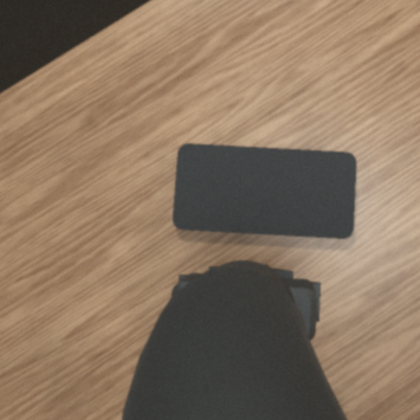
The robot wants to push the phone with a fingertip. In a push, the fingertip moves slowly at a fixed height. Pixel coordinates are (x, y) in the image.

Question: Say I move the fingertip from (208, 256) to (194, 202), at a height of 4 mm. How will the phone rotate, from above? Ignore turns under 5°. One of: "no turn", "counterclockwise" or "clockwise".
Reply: clockwise
